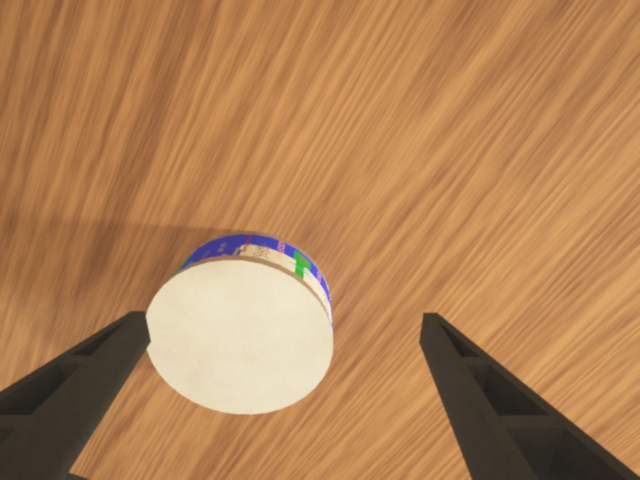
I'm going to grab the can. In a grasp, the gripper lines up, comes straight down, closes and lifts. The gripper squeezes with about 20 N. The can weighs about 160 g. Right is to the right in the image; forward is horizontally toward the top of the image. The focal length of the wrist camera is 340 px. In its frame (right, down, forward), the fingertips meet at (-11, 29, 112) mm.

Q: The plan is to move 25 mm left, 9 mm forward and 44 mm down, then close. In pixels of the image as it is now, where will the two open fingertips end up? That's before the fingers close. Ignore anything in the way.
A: (133, 248) and (338, 249)

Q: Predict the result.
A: It slips out as the fingers close.

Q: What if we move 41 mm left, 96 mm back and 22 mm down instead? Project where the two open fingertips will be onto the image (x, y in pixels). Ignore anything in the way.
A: (120, 463) and (304, 463)

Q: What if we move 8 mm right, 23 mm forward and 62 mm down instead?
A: (216, 207) and (406, 209)

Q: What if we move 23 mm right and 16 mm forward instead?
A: (213, 284) and (500, 286)

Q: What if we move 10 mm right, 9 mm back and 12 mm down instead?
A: (193, 328) and (435, 329)

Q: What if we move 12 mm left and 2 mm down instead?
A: (115, 323) and (385, 324)

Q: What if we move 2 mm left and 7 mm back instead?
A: (144, 342) and (411, 343)

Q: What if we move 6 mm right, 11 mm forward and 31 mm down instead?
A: (194, 255) and (417, 257)
